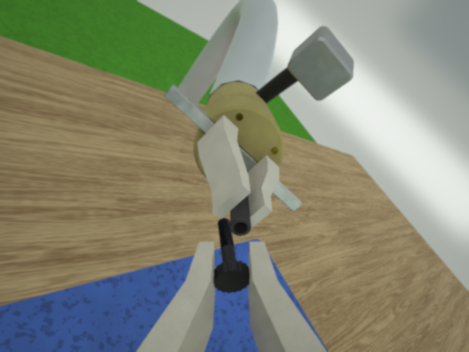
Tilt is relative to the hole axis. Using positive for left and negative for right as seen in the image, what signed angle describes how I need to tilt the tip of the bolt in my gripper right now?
-7°

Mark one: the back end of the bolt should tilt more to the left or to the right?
left

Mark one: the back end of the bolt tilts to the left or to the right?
right

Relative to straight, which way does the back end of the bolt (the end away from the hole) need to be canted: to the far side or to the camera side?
Camera side

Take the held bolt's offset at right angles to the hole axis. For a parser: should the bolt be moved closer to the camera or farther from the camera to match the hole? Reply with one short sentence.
It should be moved farther from the camera.

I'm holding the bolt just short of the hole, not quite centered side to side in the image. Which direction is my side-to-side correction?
Rightward.

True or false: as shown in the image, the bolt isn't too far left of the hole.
False

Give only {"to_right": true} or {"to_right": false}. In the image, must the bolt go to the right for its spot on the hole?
{"to_right": true}
